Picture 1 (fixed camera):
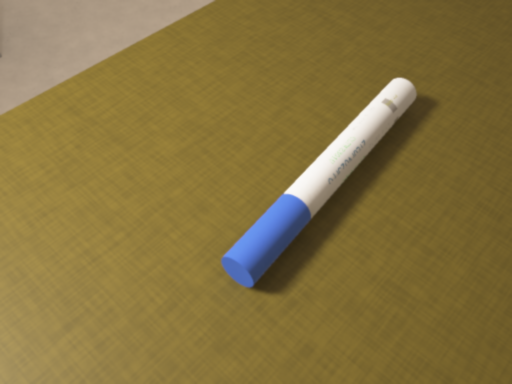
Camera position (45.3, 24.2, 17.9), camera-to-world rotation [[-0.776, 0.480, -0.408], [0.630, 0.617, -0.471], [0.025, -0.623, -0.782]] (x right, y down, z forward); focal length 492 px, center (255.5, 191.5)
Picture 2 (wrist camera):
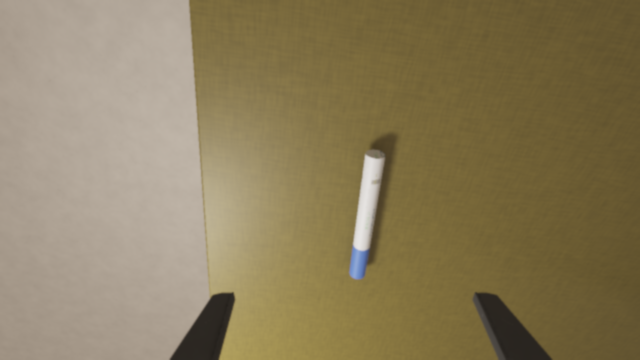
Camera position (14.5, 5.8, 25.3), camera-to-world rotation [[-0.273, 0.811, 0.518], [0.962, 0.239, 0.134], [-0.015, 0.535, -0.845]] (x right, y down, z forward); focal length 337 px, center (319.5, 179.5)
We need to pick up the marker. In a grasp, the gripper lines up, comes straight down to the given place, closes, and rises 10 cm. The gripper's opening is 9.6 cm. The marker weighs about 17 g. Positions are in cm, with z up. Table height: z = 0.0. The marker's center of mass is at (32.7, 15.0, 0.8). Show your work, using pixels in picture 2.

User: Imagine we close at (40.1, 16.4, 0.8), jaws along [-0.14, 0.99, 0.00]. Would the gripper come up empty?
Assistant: Open fingertips: (308, 271) and (398, 280)
Their height above the table: 0.8 cm
Way in: clear.
Between the pads: nothing. They close 0.2 cm to the side of it.
Answer: Yes.
